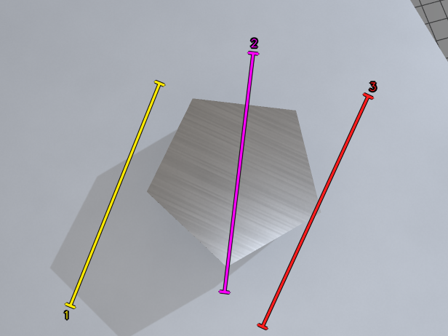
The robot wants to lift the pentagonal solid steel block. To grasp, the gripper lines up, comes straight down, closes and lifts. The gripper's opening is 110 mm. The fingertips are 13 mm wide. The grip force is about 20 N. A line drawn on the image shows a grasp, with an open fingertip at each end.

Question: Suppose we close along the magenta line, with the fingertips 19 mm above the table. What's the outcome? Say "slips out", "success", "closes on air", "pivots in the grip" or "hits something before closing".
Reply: success
